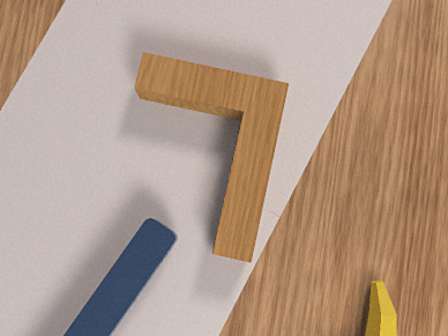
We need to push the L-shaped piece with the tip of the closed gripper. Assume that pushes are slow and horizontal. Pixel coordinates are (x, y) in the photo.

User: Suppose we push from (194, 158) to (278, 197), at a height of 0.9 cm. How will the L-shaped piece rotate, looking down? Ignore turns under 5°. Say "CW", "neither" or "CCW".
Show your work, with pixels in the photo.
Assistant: In the photo, it goes mostly right.
The center of mass is at (228, 138).
The push's line passes below the center of mass.
Pushing right, below the center of mass, turns it counterclockwise.
Answer: CCW
